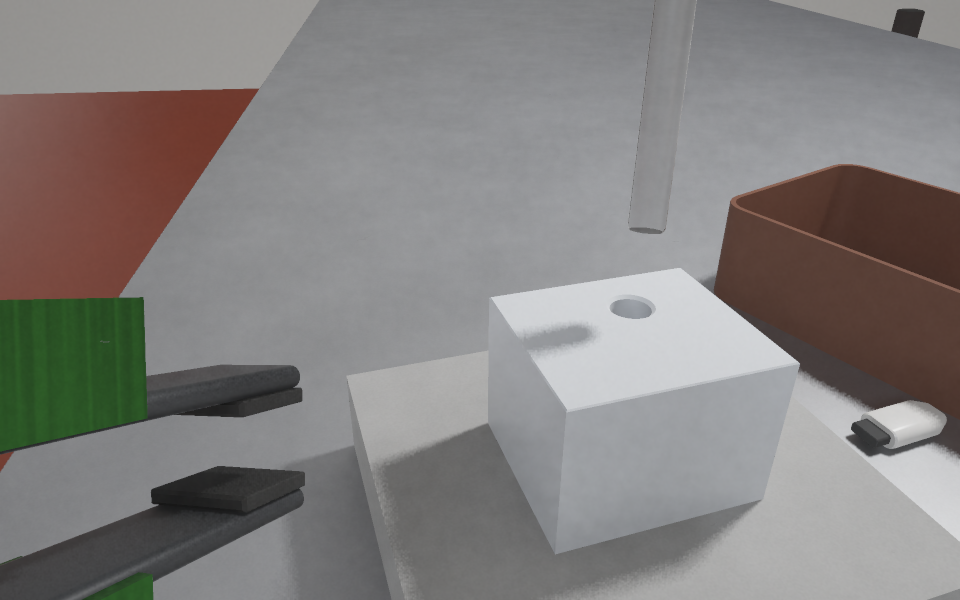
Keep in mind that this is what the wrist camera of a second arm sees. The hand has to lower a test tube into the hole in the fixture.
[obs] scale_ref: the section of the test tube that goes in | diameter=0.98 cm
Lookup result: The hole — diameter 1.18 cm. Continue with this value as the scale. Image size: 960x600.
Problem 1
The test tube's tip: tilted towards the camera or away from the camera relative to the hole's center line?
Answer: towards
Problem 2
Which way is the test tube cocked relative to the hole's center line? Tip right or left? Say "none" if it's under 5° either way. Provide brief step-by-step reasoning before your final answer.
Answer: Tip at (646, 230)
50 mm back along its center line: (672, 26)
If it were straight, that would be at (672, 27)
The difference has a component of 0.0 px right
At about 4.4 px/mm, that's 0.0 / 4.4 = 0.0 mm
Its rear end leans asin(0.0 / 50) = 0° that way
Answer: none
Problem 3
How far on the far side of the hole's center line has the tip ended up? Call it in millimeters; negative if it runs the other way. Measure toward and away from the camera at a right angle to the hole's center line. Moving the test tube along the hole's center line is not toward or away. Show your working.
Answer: Tip at (646, 230), hole at (631, 306)
Gap along the axis ≈ 24.4 mm
Pushed straight in, it lands at (635, 311)
Its miss has a component of 4.1 px towards the camera
Scale that way ≈ 1.76 px/mm
Offset = 4.1 / 1.76 = 2.3 mm
Answer: -2.3
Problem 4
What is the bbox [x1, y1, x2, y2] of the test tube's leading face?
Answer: [629, 227, 663, 234]
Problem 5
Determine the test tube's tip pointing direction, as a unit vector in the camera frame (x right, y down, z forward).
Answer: [-0.06, 0.96, 0.28]
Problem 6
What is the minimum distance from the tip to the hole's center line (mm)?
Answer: 2.8 mm
